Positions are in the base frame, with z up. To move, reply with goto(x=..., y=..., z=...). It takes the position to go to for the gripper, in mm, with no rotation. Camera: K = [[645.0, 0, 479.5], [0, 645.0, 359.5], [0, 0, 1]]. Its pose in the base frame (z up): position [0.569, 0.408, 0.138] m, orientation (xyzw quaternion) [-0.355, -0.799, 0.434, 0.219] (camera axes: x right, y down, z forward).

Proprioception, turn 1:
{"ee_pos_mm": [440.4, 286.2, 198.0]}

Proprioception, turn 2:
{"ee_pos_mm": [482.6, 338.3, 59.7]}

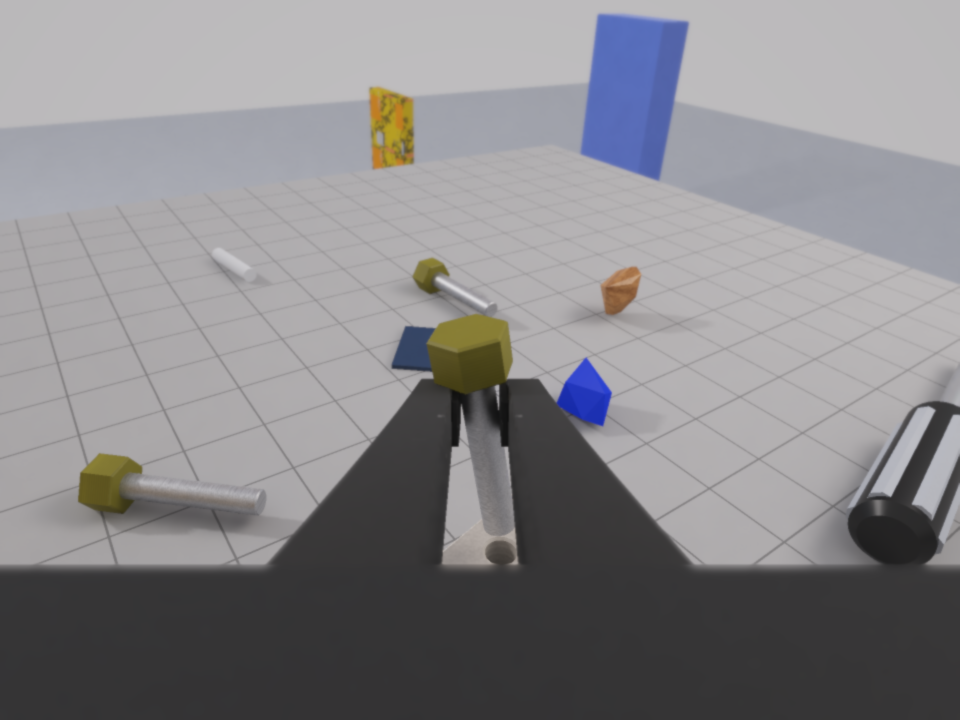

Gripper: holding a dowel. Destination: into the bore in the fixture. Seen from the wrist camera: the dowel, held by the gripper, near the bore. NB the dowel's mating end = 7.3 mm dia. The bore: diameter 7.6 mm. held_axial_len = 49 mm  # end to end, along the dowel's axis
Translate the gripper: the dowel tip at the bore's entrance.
goto(x=482.1, y=338.9, z=51.6)
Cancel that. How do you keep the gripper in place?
goto(x=482.6, y=338.3, z=59.7)
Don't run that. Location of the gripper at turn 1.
[440.4, 286.2, 198.0]
